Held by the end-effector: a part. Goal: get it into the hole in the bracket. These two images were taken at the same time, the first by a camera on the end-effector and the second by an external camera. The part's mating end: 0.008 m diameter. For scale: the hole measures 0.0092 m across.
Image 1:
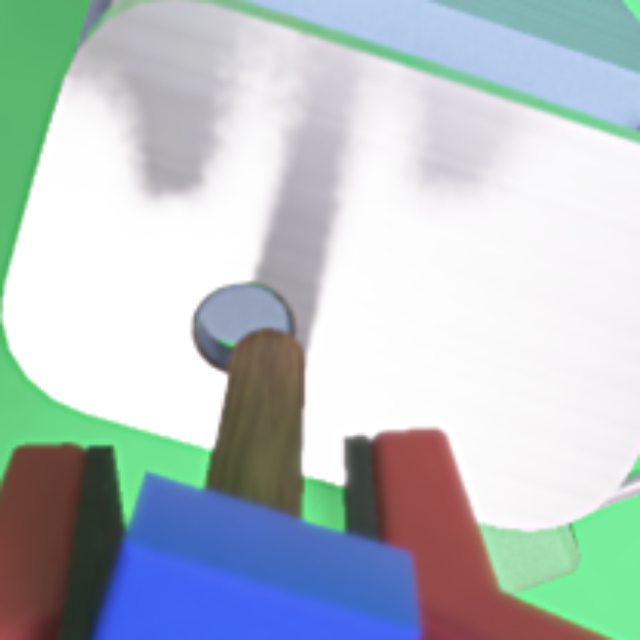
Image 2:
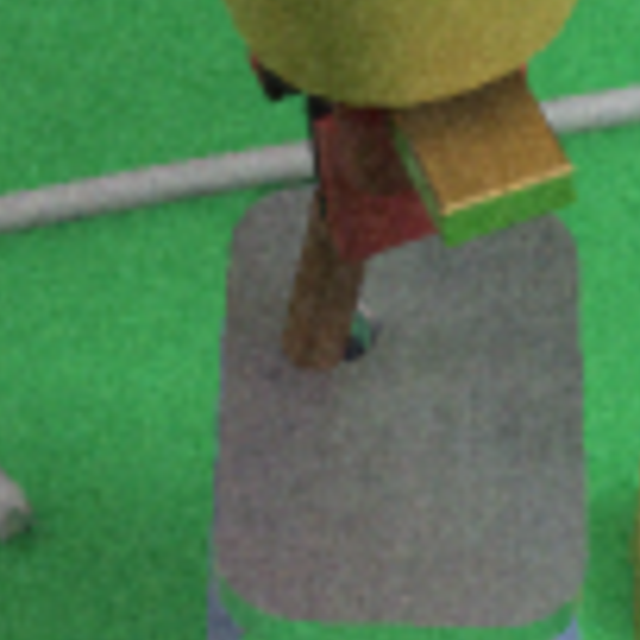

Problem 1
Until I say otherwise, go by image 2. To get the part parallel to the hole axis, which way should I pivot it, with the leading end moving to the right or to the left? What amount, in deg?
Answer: right, 8°
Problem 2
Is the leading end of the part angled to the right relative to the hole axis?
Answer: no
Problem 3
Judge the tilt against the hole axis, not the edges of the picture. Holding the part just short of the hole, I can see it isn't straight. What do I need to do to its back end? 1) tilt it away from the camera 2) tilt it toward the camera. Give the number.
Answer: 2
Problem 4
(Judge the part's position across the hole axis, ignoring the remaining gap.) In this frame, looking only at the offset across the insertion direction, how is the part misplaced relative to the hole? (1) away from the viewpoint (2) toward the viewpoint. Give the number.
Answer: 2
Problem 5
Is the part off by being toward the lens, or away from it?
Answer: Toward the lens, 3.6 mm.
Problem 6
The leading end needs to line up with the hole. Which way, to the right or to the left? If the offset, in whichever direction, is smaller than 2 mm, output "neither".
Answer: right
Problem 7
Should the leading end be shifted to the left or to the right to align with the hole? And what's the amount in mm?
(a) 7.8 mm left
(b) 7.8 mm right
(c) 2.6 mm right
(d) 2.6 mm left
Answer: c
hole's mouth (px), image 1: (242, 330)
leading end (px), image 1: (268, 366)
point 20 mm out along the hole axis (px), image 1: (237, 429)
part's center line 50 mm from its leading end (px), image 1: (242, 589)
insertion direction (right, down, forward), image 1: [-0.06, -0.40, 0.92]
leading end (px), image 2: (313, 347)
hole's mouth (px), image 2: (335, 329)
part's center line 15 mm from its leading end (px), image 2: (333, 260)
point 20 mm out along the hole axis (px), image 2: (339, 220)
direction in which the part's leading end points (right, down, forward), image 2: [-0.16, 0.73, 0.67]
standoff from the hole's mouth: 0.8 mm
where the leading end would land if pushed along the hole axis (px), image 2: (313, 351)
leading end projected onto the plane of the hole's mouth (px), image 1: (268, 363)
